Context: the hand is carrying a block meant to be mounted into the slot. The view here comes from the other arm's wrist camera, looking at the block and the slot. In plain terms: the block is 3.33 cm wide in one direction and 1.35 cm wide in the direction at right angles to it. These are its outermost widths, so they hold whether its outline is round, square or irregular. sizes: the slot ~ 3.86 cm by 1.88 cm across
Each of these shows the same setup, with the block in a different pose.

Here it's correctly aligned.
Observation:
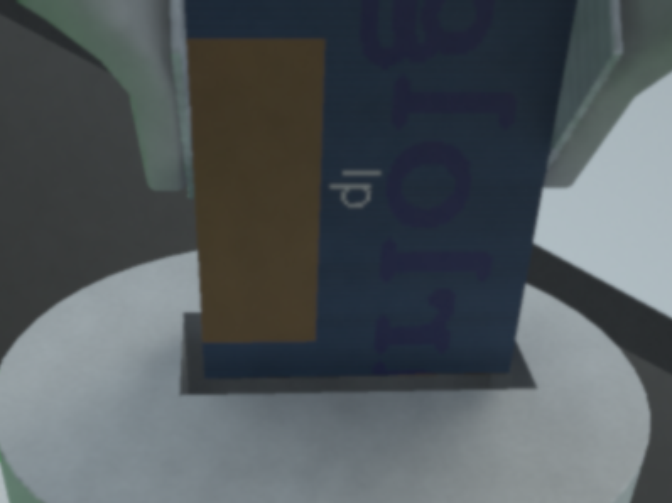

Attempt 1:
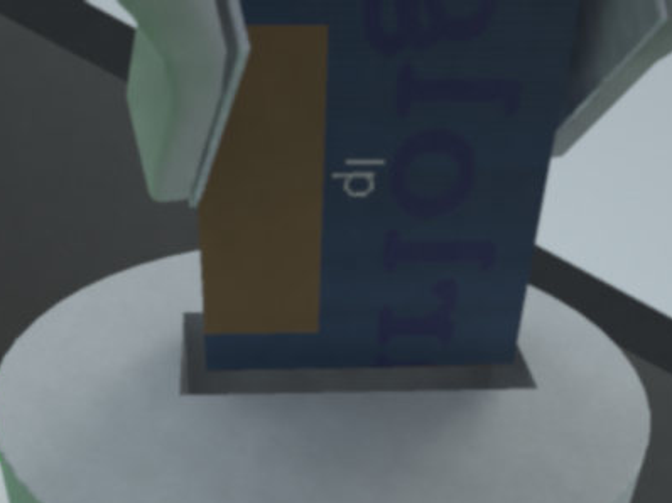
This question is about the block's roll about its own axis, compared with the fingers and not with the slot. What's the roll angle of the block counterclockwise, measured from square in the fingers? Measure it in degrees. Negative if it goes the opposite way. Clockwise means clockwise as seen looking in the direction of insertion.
-16
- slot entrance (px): x=351, y=348
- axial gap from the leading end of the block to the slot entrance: 1.2 mm

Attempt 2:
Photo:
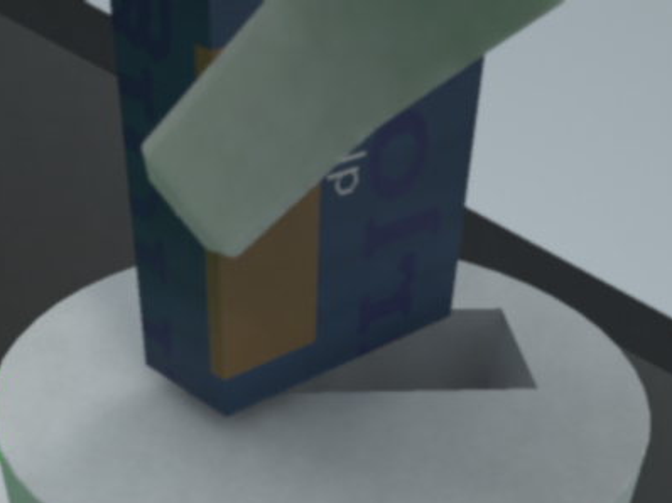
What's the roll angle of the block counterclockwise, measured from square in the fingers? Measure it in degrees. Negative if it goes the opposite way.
-25
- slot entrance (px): x=351, y=348
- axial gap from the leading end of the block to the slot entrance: 1.8 mm

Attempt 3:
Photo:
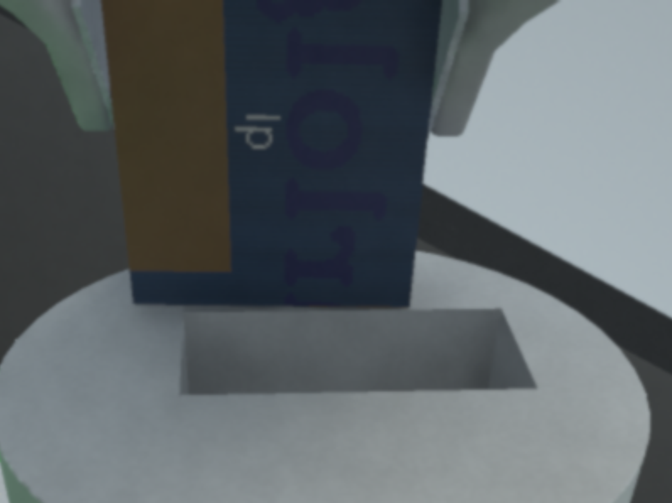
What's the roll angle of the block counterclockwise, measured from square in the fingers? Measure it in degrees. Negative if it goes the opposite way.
0
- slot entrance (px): x=351, y=348
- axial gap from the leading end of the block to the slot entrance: 0.4 mm

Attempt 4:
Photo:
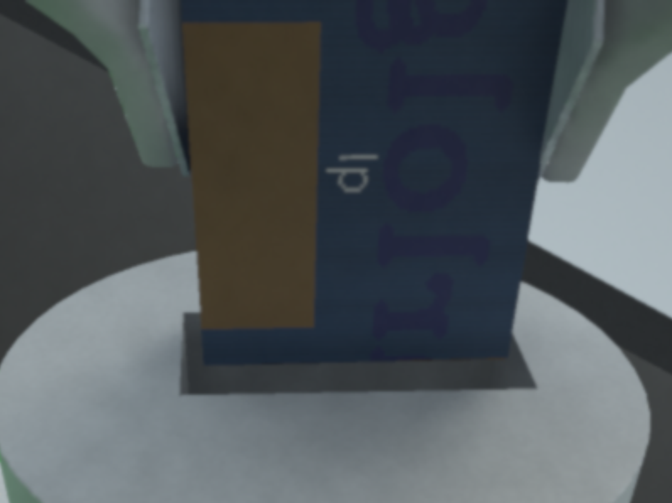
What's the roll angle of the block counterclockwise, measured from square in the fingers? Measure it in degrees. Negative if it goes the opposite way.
7
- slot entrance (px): x=351, y=348
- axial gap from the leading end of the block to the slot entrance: 1.1 mm

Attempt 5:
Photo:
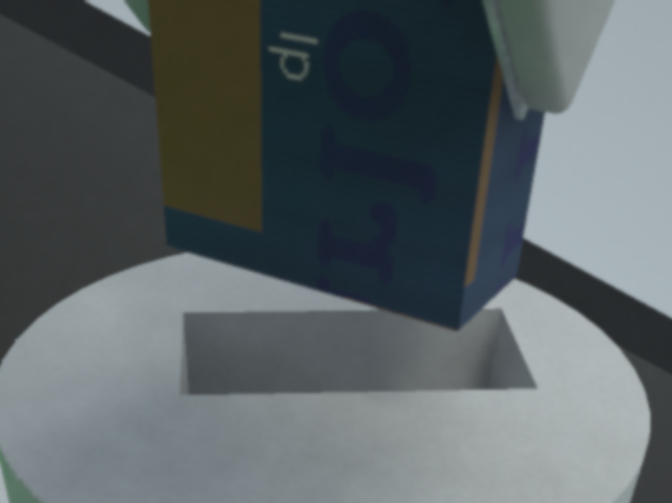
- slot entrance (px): x=351, y=348
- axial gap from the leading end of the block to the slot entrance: 12.1 mm

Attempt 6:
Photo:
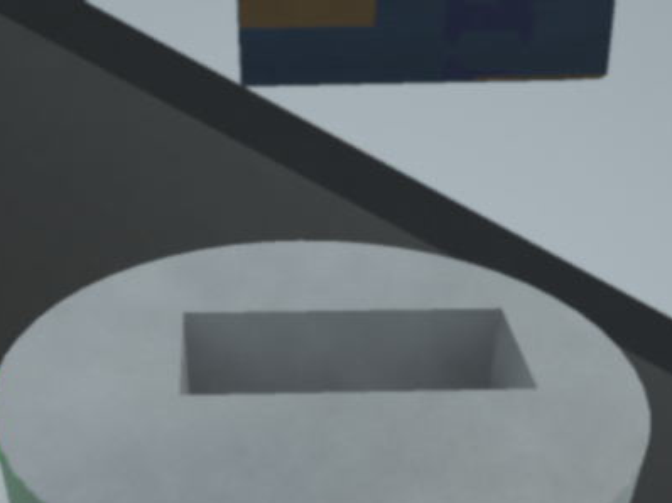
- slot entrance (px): x=351, y=348
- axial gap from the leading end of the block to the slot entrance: 27.2 mm

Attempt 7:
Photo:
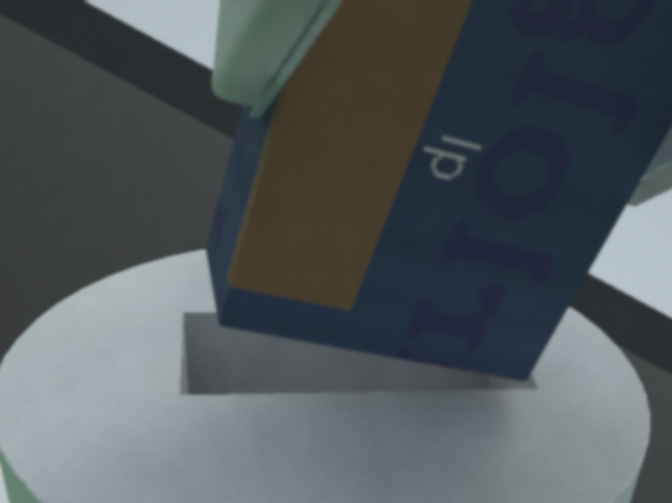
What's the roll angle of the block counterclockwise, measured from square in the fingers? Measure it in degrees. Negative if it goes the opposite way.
0
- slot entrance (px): x=351, y=348
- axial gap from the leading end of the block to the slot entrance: 7.1 mm
